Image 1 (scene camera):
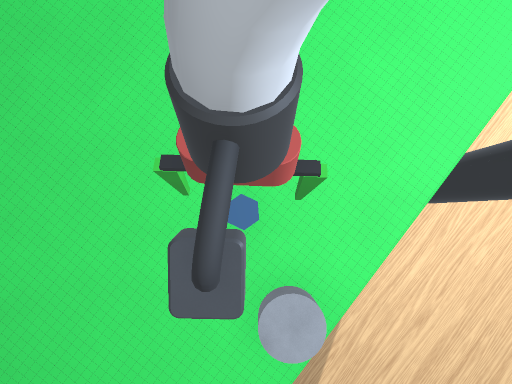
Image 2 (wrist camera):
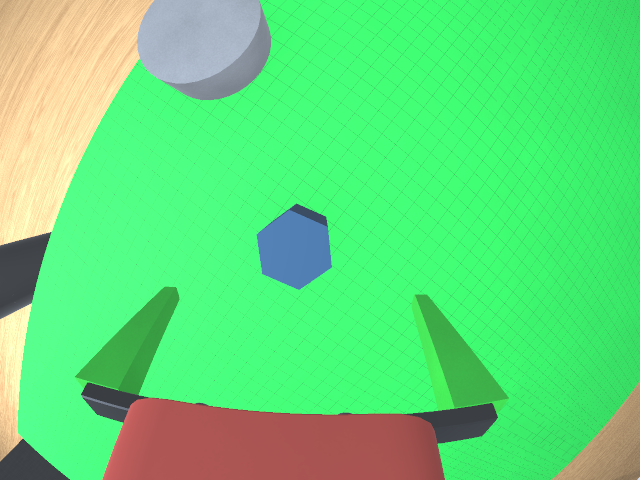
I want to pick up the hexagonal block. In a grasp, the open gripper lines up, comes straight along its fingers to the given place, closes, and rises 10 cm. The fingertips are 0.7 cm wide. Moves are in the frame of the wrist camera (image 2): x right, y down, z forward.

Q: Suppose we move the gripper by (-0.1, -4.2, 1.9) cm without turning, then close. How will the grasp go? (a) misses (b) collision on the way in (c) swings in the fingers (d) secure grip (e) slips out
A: e

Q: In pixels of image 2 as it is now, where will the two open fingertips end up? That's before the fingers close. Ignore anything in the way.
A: (193, 197) and (400, 200)

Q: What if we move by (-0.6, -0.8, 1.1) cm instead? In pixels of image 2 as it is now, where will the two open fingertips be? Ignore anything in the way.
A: (176, 271) and (393, 278)

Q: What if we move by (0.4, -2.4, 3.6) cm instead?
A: (213, 236) and (401, 240)

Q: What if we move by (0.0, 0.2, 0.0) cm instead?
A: (178, 296) and (412, 304)
